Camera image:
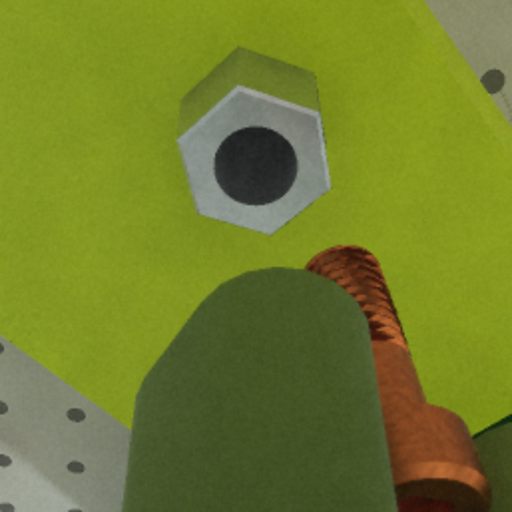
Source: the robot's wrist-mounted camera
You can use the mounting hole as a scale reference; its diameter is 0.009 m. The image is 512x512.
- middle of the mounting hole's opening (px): (255, 167)
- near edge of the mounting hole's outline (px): (251, 126)
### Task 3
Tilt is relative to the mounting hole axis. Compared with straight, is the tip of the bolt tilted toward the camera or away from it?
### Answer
The tip is tilted 5° toward the camera.
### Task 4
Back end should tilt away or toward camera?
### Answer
toward
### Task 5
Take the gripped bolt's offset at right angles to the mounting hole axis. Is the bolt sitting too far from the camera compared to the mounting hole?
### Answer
Yes
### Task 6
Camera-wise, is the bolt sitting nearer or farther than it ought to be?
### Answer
farther
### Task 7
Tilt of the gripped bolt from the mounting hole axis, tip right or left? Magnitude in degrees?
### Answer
7 degrees left
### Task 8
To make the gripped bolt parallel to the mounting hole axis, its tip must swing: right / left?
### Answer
right
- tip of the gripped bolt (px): (339, 277)
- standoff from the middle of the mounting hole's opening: 19 mm
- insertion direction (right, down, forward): [-0.02, -0.73, 0.68]
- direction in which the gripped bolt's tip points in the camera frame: [-0.14, -0.78, 0.61]
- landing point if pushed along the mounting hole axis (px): (326, 174)
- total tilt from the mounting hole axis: 8 degrees
